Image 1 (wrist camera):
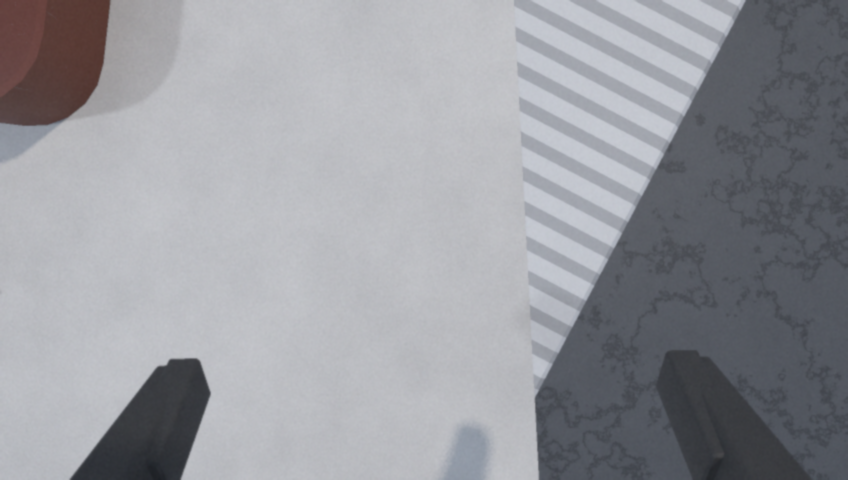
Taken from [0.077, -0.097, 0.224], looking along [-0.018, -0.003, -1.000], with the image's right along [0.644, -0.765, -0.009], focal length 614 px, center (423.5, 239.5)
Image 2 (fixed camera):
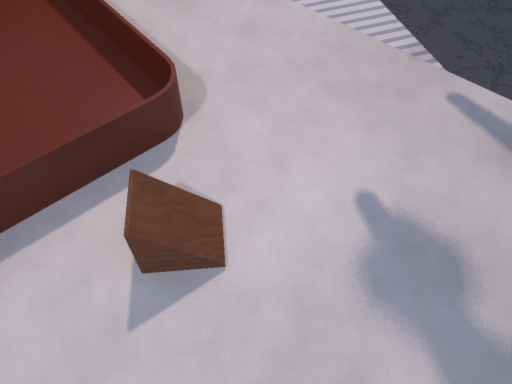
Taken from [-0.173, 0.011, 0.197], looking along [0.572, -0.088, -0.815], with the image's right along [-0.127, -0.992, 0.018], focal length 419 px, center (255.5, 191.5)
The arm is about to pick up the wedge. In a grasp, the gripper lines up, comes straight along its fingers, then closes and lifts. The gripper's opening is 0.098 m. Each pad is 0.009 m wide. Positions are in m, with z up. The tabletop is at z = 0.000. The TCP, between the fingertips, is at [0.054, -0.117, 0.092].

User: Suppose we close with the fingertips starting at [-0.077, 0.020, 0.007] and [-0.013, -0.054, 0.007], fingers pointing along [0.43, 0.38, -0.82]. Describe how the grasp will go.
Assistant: A finger hits the wedge on the way in.
